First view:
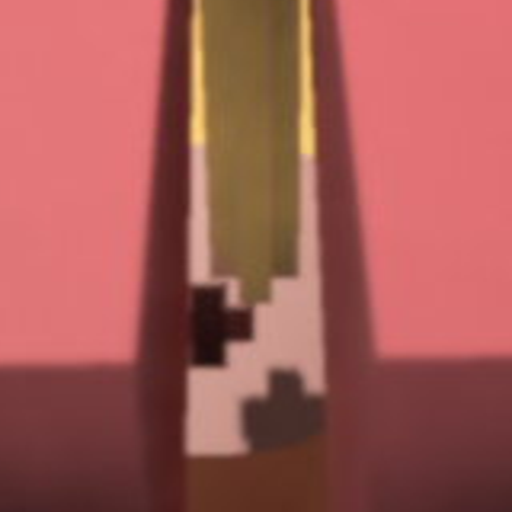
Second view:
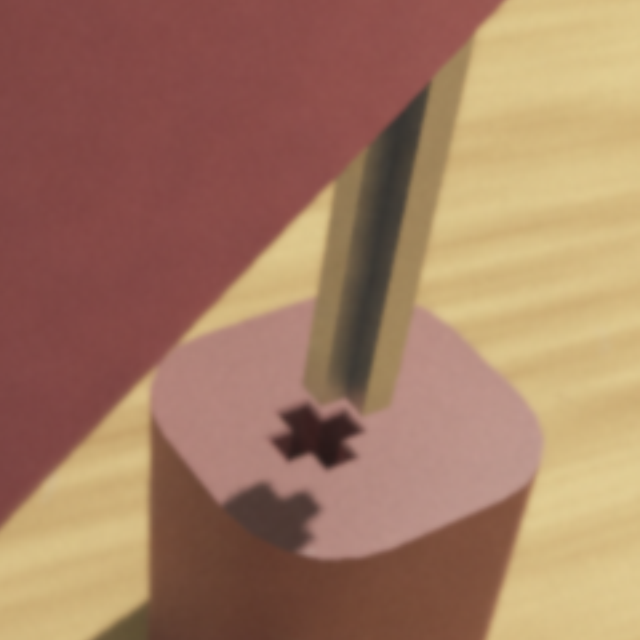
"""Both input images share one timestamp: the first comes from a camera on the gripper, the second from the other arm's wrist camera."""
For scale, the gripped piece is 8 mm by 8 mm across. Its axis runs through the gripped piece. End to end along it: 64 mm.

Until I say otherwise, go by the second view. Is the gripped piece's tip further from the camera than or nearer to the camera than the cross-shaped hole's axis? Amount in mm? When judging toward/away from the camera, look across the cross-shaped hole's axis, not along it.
nearer, 4 mm
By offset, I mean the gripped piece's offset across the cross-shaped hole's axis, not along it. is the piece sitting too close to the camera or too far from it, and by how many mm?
too close to the camera, 4 mm
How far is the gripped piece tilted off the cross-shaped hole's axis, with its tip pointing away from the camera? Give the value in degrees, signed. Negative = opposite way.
0
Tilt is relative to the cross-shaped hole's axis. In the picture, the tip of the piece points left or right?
left
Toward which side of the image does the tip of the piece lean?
Left
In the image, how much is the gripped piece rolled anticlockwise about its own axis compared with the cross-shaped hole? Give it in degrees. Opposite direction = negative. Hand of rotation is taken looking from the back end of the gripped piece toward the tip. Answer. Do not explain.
0
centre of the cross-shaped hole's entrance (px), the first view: (208,325)
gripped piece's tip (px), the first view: (254,267)
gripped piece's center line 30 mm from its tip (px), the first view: (251,33)
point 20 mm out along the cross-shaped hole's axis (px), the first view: (197,192)
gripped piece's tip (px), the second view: (349,386)
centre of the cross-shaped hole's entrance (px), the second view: (316,434)
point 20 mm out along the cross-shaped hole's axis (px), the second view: (339,259)
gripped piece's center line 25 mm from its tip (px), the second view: (399,131)
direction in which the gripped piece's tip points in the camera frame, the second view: [-0.14, 0.63, 0.76]
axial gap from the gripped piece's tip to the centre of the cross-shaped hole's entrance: 10 mm
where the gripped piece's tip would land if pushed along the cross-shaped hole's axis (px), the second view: (337,468)
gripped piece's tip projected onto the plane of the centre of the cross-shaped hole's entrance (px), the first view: (257,330)
